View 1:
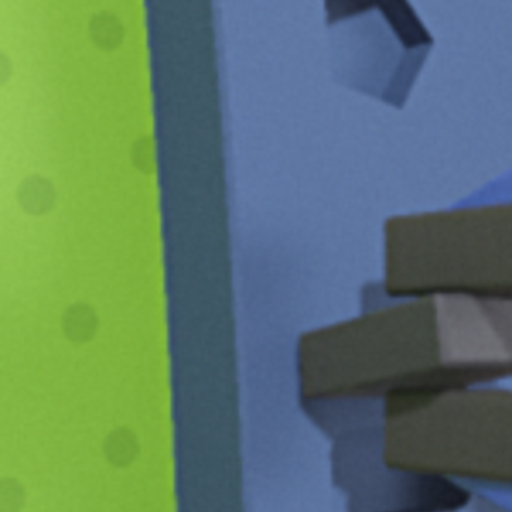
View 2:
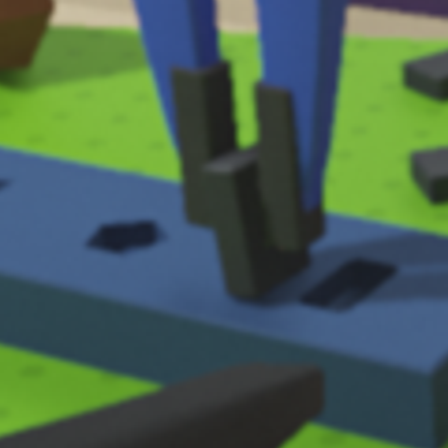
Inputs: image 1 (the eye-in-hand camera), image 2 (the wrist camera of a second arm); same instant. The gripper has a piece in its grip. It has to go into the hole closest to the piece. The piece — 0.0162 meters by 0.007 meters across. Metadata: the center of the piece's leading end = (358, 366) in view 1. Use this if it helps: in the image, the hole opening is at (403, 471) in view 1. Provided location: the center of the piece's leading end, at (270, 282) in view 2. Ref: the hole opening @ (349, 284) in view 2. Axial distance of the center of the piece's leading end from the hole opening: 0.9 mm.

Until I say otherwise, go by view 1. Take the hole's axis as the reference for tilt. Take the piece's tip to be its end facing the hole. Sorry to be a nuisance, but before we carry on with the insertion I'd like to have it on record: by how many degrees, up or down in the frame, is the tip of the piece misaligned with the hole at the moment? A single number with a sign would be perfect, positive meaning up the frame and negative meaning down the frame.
-9°

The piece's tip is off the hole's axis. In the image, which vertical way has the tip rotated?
Down

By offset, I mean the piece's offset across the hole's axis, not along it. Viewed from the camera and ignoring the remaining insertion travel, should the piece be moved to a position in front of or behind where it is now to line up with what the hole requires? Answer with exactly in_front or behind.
behind

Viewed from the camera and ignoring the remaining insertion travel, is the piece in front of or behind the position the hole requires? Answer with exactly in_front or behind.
in_front

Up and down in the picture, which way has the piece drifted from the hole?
Up

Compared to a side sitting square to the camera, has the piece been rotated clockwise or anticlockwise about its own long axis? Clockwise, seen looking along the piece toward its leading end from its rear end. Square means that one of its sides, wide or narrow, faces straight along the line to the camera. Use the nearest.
clockwise

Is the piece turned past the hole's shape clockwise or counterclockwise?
clockwise

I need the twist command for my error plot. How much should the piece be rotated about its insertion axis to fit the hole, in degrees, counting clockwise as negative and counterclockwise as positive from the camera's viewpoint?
4°
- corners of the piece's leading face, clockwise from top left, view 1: (300, 339), (409, 340), (414, 391), (305, 393)
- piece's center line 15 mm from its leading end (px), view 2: (254, 200)
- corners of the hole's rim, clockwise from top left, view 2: (292, 303), (352, 256), (403, 267), (345, 314)
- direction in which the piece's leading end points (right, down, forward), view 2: [0.13, 0.95, 0.30]
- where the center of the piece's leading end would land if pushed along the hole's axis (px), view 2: (270, 286)
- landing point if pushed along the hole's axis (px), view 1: (353, 366)

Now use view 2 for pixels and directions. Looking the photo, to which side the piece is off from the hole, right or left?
Left

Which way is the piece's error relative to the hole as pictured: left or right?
Left
